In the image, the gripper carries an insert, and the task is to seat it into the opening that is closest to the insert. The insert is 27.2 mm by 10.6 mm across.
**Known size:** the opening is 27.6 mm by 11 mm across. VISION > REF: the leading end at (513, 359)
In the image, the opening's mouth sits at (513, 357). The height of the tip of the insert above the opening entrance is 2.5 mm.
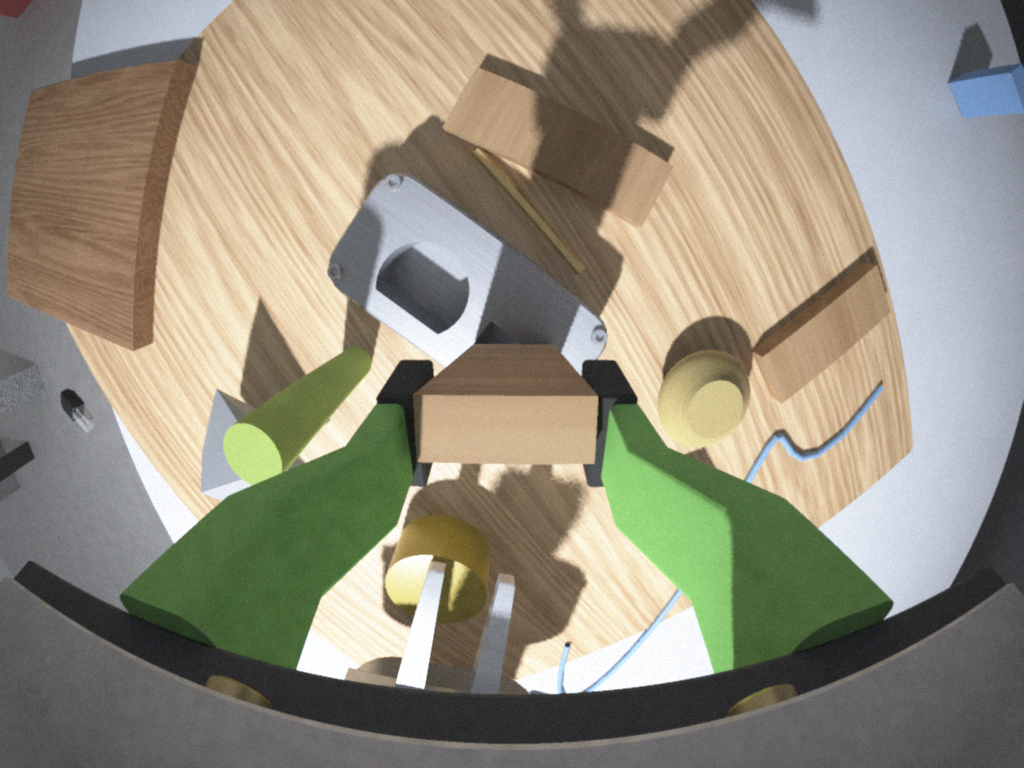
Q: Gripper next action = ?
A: Swing the insert's back end 9° away from the viewer, pivoting on its leading end. Twist it 38° clockwise, as seen from its back end. Then slide it straight in.
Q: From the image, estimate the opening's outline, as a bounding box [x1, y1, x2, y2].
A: [471, 320, 554, 392]
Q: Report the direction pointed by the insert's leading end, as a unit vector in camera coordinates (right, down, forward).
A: [0.02, -0.19, 0.98]
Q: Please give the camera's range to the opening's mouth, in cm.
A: 14.6 cm
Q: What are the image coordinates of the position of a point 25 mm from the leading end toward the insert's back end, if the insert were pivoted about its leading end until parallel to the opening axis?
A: (513, 384)
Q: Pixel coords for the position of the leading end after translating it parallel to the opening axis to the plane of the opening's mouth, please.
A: (513, 357)
